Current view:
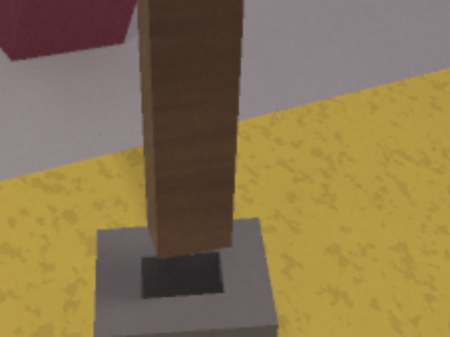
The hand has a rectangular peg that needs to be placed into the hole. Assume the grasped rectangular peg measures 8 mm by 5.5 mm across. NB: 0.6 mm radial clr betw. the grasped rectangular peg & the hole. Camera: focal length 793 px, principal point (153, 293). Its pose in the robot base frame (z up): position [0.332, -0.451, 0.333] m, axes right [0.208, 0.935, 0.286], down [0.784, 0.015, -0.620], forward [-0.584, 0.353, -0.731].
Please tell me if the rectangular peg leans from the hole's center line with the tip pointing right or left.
Left

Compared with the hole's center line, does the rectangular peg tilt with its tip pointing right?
No

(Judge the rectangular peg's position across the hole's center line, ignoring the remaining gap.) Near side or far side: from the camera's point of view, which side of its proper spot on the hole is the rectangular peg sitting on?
Near side

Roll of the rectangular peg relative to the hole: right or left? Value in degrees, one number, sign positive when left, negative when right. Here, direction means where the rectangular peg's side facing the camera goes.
-10

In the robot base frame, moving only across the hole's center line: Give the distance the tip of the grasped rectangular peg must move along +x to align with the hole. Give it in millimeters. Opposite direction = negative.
-1.1

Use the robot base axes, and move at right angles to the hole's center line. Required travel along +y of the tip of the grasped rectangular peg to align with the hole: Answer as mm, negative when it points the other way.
-0.8

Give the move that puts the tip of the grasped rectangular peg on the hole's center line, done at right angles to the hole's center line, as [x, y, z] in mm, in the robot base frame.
[-1.1, -0.8, -0.4]

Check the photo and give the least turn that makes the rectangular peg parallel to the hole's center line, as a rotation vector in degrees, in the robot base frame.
[3, 1, 1]

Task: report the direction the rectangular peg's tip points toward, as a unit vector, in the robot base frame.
[0.15, 0.29, -0.95]
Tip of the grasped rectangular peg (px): (188, 237)
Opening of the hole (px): (181, 273)
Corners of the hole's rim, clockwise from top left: (141, 256), (218, 250), (223, 291), (142, 297)
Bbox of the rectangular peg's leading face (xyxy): [147, 215, 231, 260]
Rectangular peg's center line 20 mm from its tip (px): (188, 67)
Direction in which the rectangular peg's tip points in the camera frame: [0.03, 0.71, 0.70]
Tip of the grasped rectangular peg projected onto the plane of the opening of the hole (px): (191, 279)
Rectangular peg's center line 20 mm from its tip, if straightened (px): (178, 71)
